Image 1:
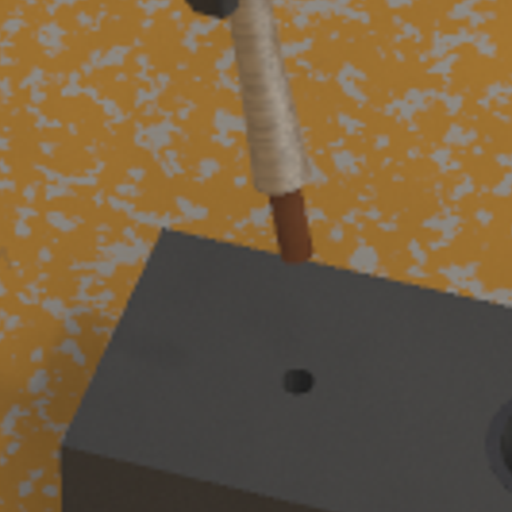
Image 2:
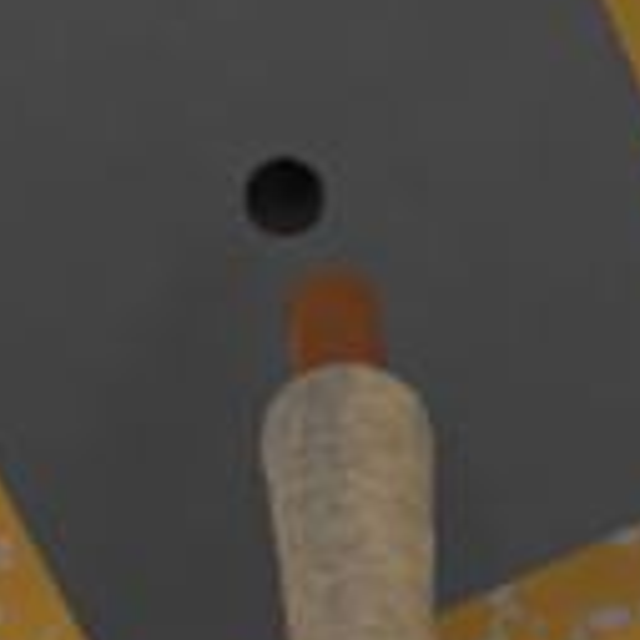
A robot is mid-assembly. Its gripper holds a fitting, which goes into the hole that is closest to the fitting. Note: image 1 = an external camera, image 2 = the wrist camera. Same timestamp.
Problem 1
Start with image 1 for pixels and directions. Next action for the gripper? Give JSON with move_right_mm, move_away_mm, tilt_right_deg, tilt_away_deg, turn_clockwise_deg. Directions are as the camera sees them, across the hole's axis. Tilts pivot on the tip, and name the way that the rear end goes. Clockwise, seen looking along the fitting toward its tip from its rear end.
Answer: {"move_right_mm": 1.0, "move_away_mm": 1.5, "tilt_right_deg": 12, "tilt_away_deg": -9, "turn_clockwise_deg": 0}
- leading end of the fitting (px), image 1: (297, 254)
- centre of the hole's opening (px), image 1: (297, 381)
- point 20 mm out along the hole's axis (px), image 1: (305, 259)
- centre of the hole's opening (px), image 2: (284, 197)
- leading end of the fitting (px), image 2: (333, 305)
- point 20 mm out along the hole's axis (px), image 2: (291, 297)
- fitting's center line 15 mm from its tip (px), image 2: (351, 498)
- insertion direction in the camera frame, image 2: [-0.06, -0.30, 0.95]
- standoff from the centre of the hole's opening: 22.1 mm
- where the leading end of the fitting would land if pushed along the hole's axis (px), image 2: (320, 193)
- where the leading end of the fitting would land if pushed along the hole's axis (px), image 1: (288, 390)
